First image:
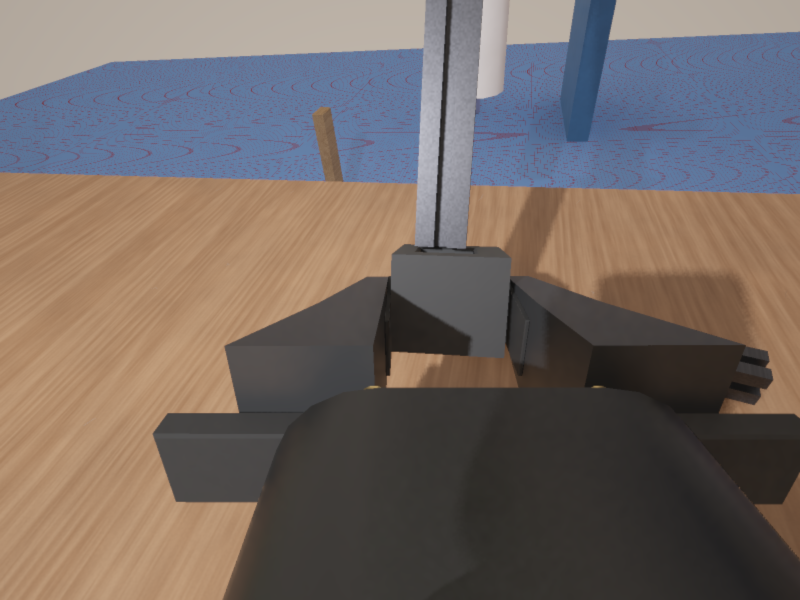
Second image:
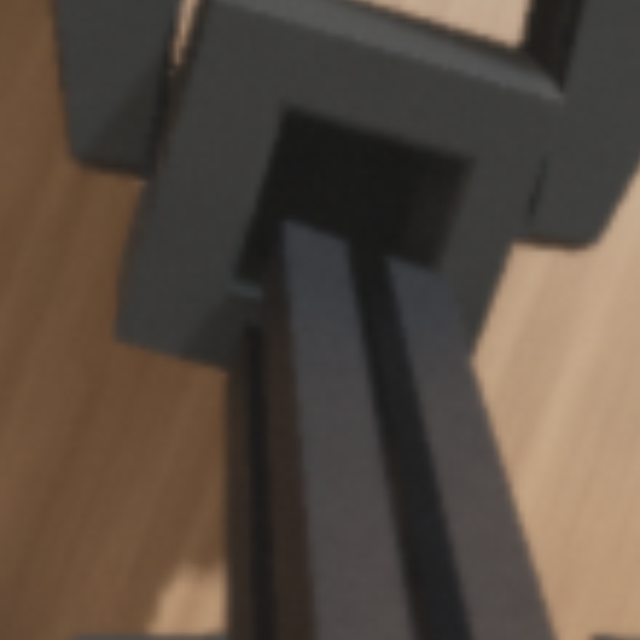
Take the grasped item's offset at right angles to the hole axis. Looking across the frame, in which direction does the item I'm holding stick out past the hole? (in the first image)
To the left.
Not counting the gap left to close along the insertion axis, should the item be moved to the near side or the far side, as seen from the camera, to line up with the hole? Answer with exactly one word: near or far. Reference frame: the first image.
near
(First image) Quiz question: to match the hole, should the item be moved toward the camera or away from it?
Toward it
